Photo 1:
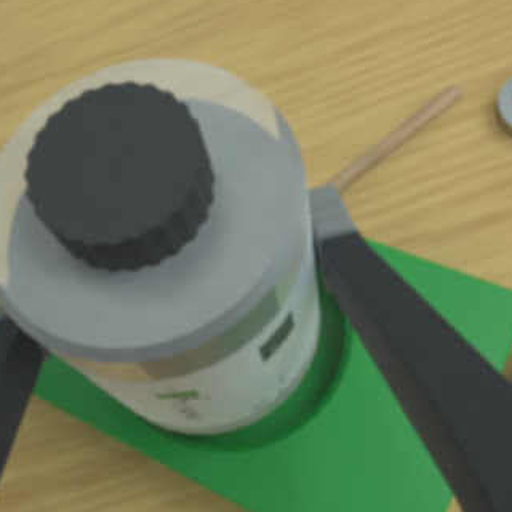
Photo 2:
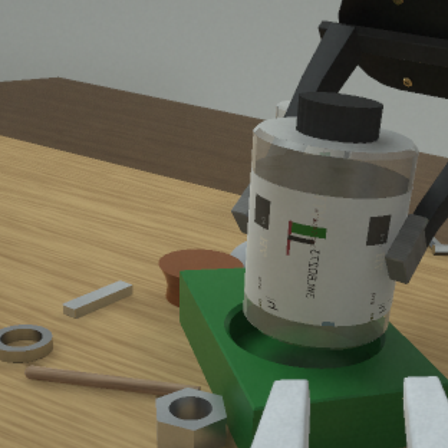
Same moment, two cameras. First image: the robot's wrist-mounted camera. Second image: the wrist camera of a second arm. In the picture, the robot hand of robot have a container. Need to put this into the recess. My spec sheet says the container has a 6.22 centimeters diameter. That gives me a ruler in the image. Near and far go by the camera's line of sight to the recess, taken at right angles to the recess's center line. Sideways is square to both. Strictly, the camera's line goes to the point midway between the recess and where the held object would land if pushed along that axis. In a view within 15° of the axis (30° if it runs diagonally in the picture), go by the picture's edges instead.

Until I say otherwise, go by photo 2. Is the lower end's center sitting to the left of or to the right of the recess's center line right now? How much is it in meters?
0.0039 m right
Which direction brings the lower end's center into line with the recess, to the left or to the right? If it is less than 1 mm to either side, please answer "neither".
Left
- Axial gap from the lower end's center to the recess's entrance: 0.0068 m
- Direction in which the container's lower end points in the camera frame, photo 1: [0.24, 0.37, 0.90]
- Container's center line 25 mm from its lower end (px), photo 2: [322, 262]
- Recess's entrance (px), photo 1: [224, 326]
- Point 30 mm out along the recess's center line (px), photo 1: [206, 290]
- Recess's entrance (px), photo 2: [305, 327]
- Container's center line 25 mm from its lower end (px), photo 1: [186, 291]
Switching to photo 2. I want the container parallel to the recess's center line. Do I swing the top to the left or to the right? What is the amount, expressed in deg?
0.0 degrees
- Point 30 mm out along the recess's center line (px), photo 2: [312, 263]
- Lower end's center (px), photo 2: [315, 316]
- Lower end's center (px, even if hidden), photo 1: [204, 322]
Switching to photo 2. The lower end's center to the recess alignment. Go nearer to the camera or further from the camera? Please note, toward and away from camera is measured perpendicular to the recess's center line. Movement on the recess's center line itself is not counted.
Further
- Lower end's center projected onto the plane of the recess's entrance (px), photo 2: [314, 331]
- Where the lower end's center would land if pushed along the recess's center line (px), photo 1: [208, 329]
